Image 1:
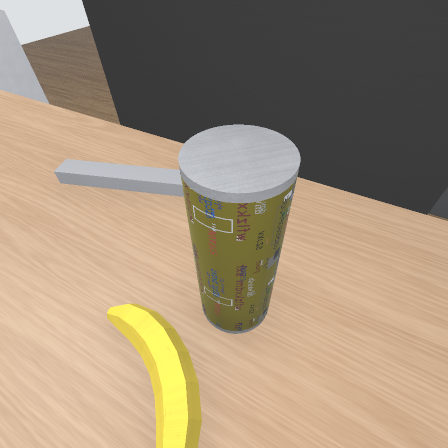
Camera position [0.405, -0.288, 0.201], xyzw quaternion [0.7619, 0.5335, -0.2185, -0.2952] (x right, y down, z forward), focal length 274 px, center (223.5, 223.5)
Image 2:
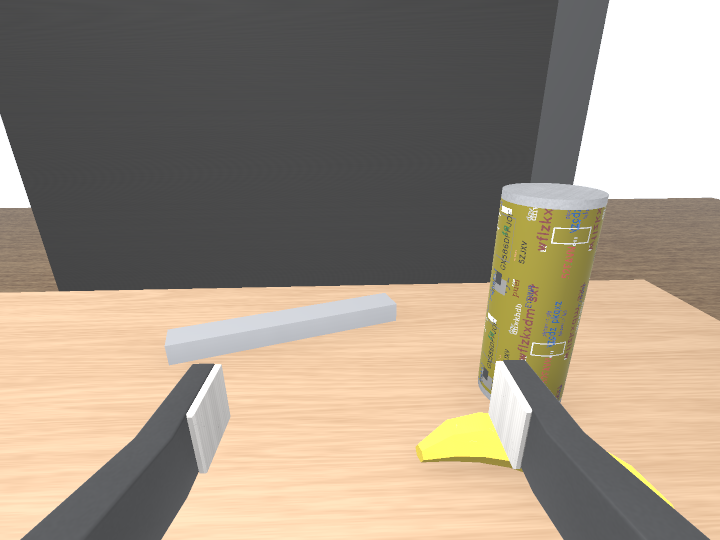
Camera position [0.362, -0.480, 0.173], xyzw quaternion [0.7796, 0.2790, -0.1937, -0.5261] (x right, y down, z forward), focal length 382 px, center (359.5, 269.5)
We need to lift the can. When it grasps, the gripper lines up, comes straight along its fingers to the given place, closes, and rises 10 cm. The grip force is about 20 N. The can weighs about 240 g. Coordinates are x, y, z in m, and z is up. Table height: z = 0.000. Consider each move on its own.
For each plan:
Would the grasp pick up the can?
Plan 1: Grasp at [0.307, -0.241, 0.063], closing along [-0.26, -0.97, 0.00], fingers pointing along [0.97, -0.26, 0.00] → Yes
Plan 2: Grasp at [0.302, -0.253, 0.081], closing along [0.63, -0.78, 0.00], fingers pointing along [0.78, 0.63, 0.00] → Yes
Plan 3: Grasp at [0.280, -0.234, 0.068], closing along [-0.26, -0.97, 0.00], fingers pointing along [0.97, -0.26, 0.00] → No
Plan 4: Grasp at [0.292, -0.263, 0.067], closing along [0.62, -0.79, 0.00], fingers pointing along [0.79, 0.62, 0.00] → No
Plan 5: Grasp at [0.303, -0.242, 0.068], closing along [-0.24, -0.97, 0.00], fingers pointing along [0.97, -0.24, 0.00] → Yes
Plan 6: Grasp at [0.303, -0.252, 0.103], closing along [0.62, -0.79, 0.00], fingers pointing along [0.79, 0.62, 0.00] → Yes
